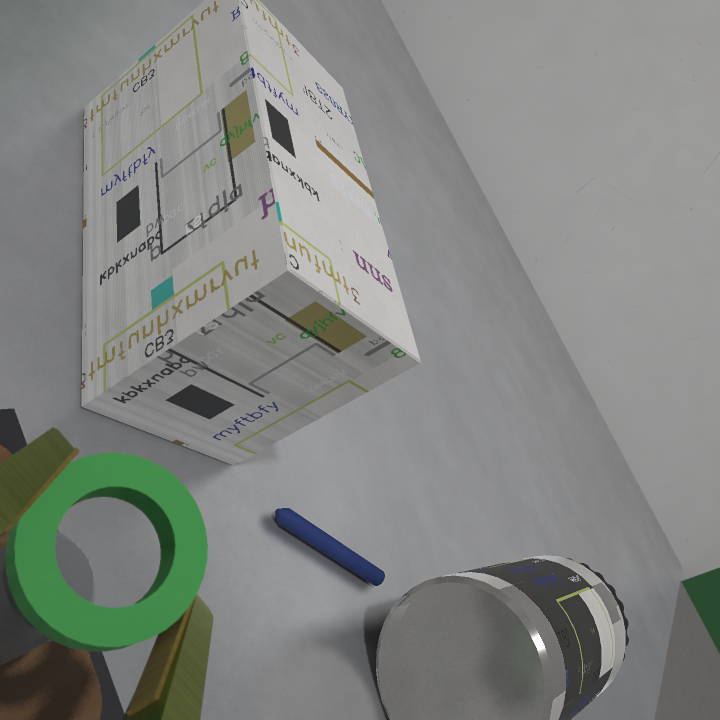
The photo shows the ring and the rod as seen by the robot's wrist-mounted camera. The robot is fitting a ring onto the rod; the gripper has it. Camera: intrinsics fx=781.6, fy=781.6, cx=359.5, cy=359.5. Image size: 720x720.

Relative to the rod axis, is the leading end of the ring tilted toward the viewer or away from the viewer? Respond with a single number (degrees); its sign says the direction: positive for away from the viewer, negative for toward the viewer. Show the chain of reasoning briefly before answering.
Leading end at [104, 553]
10 mm back along its center line: [124, 540]
If it were straight, that would be at [146, 531]
The difference has a component of 19.5 px toward the viewer
At about 4.63 px/mm, that's 19.5 / 4.63 = 4.2 mm
Its back end leans asin(4.2 / 10) = 25° that way, so its leading end points away from the viewer
Answer: 25
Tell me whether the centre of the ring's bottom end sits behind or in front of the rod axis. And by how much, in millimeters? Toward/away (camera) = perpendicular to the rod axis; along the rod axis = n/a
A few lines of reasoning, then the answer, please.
Leading end at [104, 553], rod at [59, 576]
Gap along the axis ≈ 12.3 mm
Pushed straight on, it lands at [56, 579]
Its miss has a component of 4.1 px toward the viewer
Scale that way ≈ 4.86 px/mm
Offset = 4.1 / 4.86 = 0.8 mm
Answer: 0.8 mm in front
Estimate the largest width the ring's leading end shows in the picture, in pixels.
189
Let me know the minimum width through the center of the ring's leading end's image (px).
184
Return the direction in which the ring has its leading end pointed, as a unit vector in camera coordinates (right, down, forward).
[-0.55, 0.39, 0.74]
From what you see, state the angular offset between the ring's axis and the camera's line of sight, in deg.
20
